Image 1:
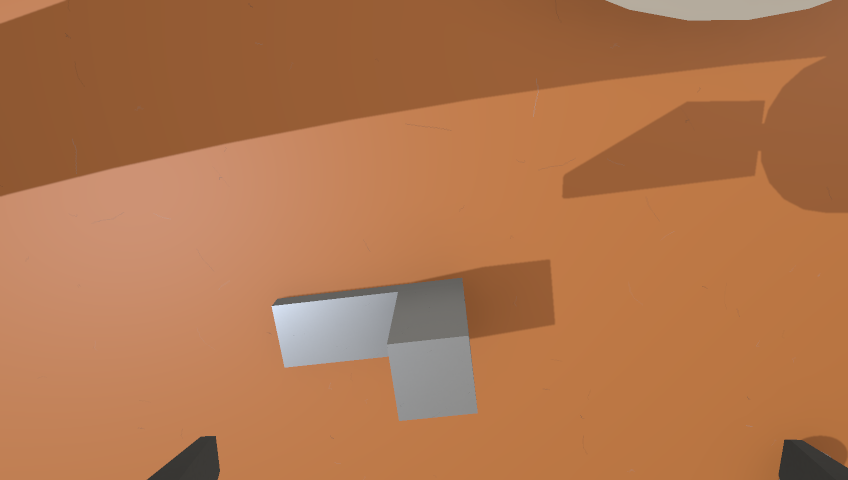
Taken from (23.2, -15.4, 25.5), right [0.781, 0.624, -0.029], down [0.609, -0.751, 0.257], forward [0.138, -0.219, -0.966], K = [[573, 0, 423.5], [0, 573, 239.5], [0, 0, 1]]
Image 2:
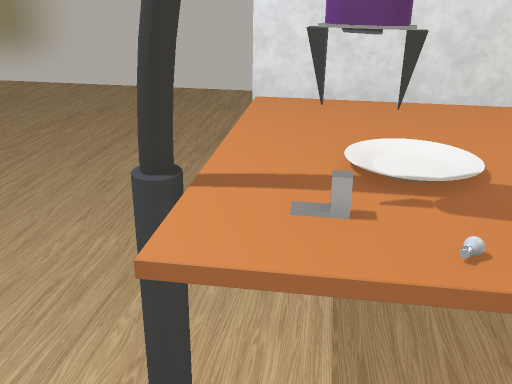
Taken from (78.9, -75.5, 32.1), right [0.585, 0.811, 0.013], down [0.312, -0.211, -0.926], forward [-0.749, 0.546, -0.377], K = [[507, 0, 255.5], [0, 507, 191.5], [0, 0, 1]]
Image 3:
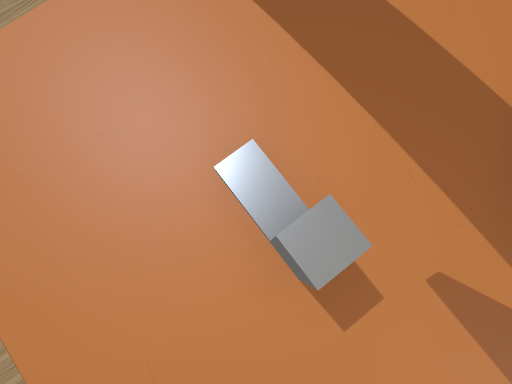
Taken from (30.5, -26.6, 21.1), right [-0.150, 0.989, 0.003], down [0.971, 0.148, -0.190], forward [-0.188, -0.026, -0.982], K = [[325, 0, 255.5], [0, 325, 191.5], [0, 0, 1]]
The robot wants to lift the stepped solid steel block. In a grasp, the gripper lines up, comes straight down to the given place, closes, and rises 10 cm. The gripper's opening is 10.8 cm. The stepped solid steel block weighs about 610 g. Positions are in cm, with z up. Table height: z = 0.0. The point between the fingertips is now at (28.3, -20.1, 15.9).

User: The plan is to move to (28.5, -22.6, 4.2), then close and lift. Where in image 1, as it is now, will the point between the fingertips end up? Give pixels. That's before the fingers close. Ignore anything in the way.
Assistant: (431, 318)

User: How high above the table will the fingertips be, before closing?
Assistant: 4.2 cm

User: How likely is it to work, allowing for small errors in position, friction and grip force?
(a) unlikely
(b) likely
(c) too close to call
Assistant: b

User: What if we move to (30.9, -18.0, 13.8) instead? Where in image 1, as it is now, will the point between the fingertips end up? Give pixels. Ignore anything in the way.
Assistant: (634, 401)

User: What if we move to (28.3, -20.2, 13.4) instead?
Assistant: (481, 393)
